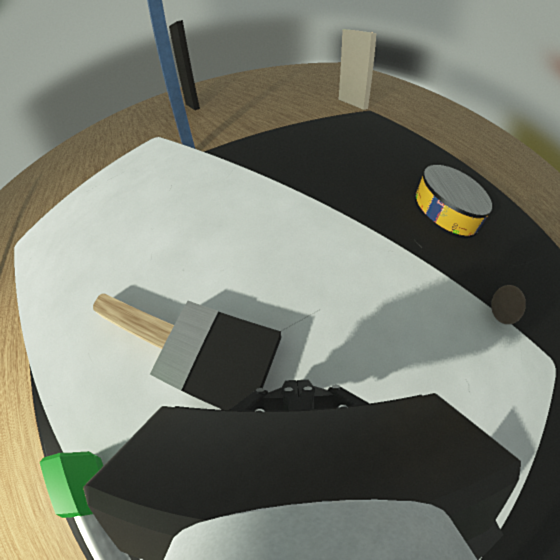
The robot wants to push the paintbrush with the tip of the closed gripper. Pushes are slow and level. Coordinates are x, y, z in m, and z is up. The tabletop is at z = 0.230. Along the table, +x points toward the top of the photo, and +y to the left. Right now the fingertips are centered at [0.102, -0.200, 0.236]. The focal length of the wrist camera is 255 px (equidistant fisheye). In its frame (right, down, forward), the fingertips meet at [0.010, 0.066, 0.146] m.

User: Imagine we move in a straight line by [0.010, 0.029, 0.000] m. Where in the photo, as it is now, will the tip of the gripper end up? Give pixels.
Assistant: [250, 372]

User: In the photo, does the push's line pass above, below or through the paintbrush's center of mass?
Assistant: Through it

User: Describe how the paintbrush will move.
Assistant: It slides along with almost no turn.

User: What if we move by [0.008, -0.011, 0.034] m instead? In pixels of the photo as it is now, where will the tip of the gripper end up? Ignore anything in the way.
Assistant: [319, 361]
